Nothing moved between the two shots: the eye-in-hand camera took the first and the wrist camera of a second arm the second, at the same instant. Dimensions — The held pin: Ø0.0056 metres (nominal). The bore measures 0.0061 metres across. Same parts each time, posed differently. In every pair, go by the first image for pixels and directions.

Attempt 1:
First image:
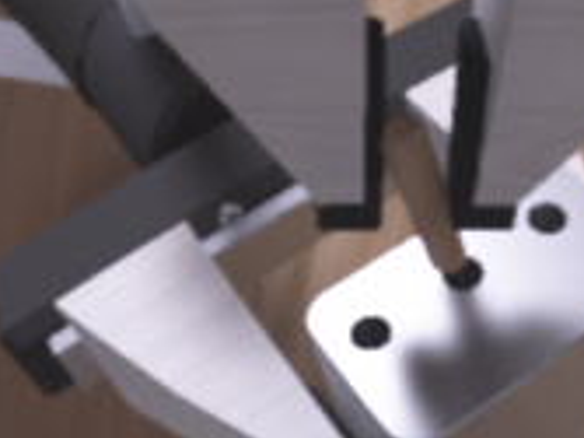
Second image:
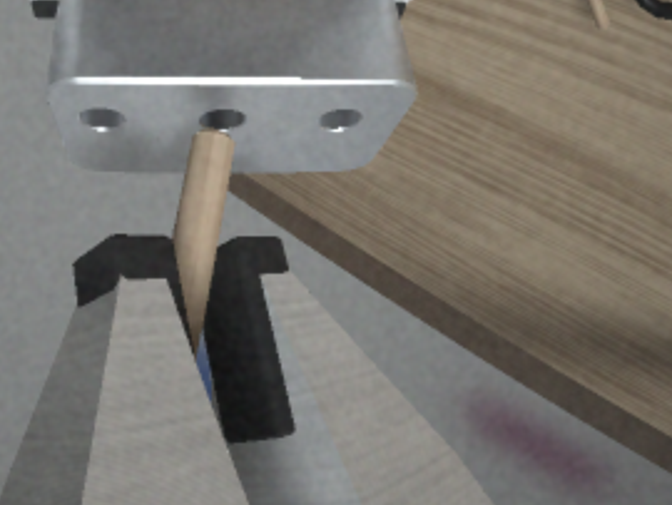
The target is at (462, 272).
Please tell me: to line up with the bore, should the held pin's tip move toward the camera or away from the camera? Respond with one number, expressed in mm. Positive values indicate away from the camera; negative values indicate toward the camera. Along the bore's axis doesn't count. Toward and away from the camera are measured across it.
-0.6
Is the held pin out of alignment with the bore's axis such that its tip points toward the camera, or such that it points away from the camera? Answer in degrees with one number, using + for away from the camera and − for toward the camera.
9
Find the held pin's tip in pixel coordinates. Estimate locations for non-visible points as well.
(448, 258)
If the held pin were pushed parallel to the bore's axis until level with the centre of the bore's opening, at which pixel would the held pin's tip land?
(449, 270)

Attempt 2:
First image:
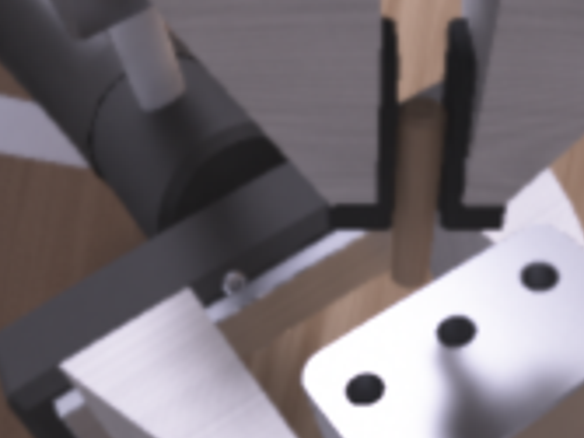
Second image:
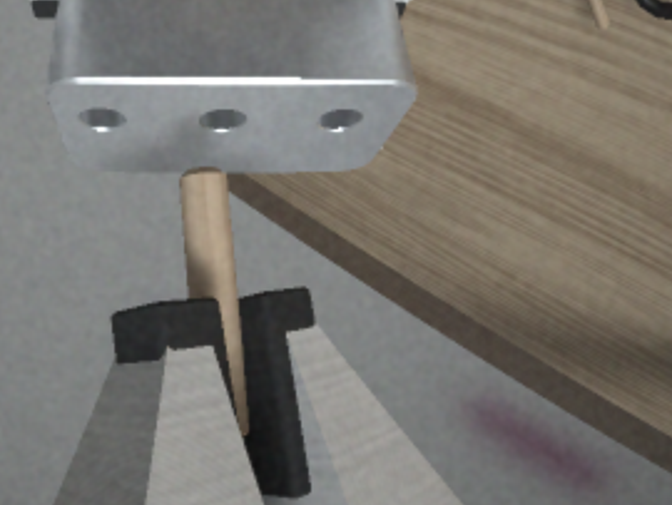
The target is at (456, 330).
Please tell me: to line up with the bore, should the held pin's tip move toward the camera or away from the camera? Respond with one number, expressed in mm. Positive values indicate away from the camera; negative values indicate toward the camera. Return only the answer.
-3.4
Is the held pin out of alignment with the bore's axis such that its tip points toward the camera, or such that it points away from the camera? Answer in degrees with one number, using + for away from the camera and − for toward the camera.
7
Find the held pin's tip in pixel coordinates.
(408, 275)
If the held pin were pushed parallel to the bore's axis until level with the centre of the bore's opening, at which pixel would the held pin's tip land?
(416, 318)

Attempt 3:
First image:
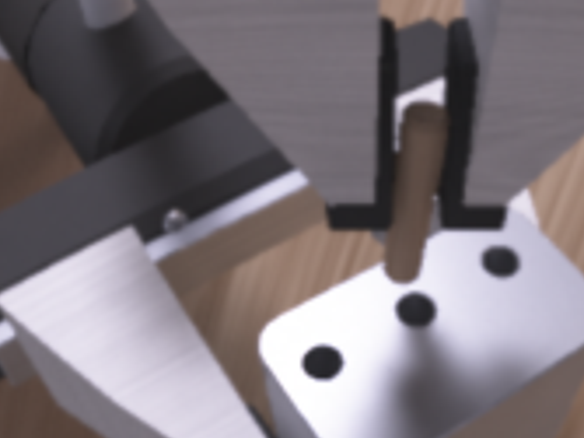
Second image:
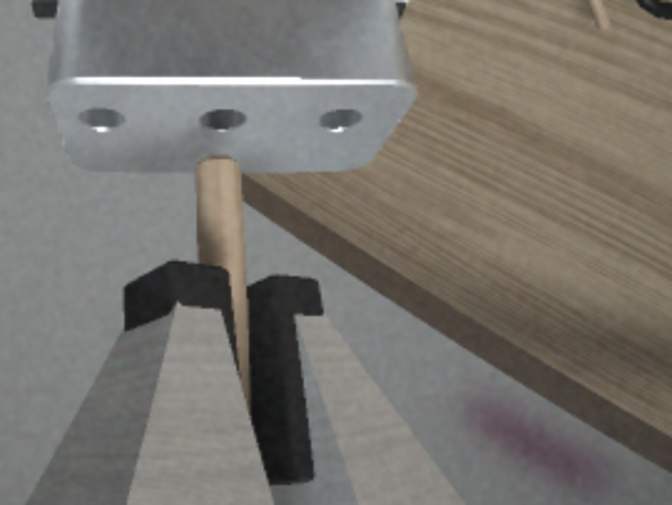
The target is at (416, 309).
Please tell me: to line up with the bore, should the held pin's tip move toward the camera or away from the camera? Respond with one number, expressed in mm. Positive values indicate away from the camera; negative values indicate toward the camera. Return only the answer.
-1.4
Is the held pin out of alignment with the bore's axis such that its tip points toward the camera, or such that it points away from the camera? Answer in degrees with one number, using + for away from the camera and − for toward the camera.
2
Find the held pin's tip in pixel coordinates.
(401, 272)
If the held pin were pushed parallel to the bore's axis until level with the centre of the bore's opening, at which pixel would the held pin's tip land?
(399, 299)

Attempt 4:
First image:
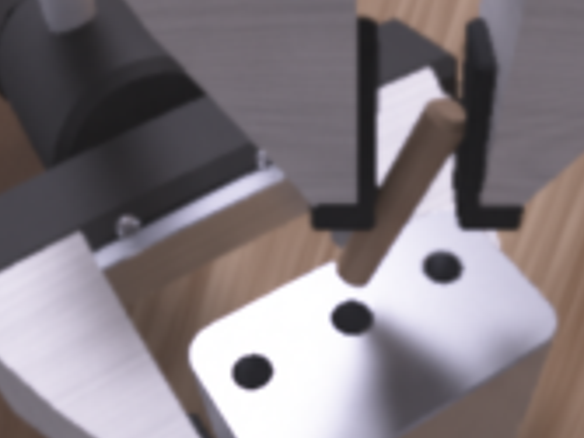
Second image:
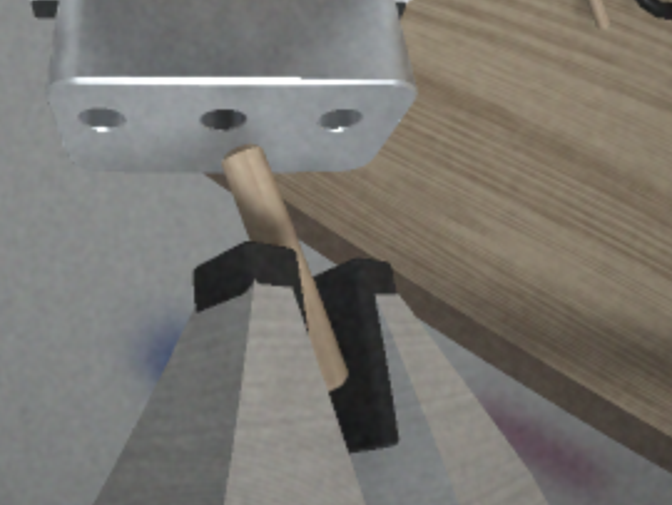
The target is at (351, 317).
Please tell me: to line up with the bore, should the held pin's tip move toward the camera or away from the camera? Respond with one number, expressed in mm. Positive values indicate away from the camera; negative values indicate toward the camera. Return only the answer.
-3.2
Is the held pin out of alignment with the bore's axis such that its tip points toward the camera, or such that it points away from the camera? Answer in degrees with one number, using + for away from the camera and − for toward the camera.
-3
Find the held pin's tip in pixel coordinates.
(350, 276)
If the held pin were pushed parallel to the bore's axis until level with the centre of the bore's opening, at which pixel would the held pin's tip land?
(350, 298)

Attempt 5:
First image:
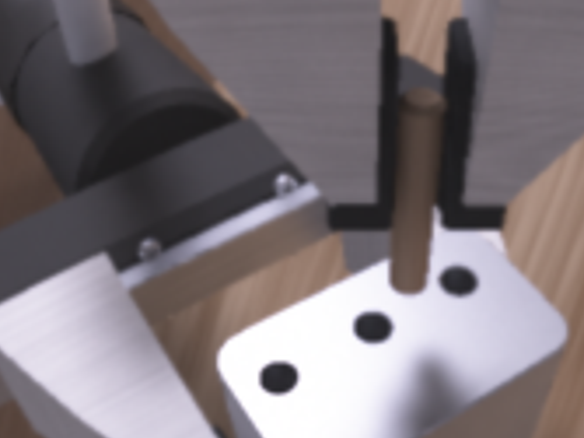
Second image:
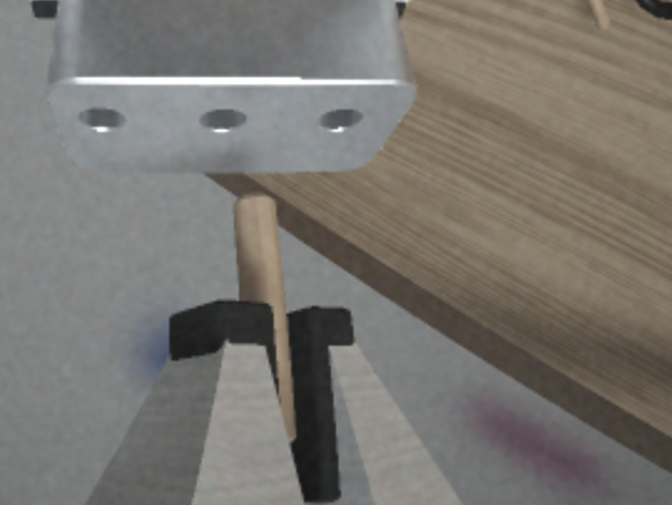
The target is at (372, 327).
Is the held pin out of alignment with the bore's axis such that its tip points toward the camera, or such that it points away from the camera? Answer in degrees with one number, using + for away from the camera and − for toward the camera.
-3
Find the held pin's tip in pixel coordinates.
(407, 285)
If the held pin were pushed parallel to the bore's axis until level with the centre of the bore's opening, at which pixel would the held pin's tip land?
(404, 327)

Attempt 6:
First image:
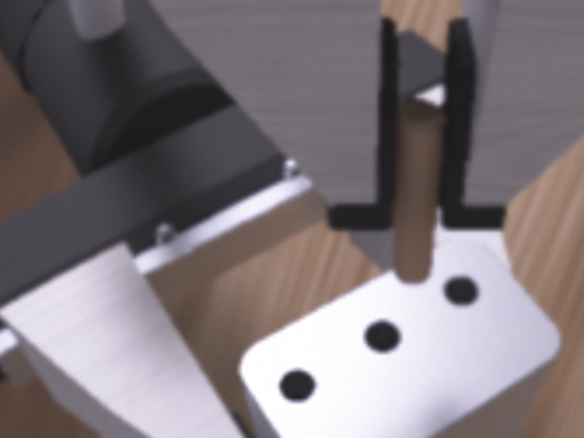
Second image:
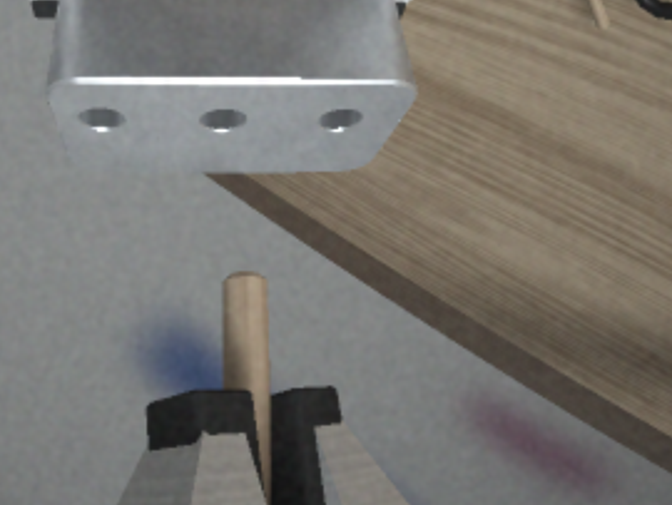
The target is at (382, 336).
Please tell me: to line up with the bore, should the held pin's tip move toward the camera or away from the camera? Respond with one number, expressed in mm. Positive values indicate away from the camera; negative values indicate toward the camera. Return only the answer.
0.6
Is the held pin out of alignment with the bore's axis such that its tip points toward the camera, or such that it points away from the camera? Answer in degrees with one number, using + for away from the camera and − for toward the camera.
-1
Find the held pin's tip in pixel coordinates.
(412, 273)
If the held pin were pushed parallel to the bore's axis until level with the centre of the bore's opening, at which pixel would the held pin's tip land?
(403, 341)
